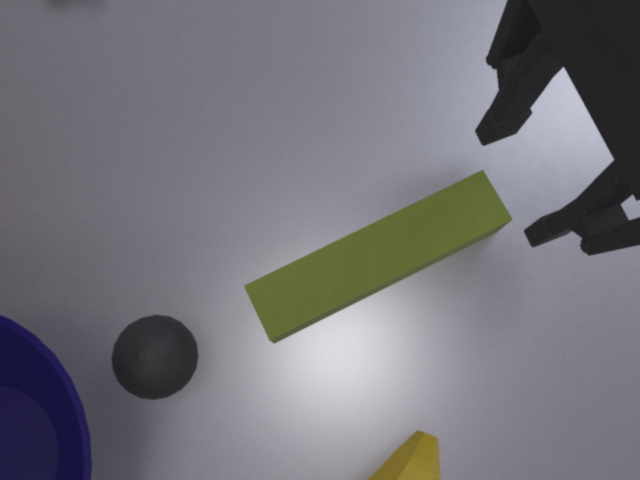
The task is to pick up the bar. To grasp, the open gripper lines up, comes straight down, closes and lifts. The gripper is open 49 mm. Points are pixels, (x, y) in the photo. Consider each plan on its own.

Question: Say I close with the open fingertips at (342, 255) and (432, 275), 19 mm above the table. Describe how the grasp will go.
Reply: A finger hits the bar on the way in.

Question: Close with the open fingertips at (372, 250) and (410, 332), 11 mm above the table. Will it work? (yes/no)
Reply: no

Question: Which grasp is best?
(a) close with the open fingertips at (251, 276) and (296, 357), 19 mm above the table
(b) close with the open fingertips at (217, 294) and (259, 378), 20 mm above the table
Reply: (a)

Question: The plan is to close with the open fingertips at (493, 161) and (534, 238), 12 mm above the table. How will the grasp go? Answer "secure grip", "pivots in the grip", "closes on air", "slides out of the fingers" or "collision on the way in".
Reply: closes on air

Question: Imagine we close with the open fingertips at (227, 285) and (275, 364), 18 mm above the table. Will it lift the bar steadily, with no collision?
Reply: Yes

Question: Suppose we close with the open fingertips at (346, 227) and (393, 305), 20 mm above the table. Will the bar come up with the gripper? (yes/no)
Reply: yes

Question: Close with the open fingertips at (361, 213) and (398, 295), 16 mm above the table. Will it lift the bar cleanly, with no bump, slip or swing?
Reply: Yes.

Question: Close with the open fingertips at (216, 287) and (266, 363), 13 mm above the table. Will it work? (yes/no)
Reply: no

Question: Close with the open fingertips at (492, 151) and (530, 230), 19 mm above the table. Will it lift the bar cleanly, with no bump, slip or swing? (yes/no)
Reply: no
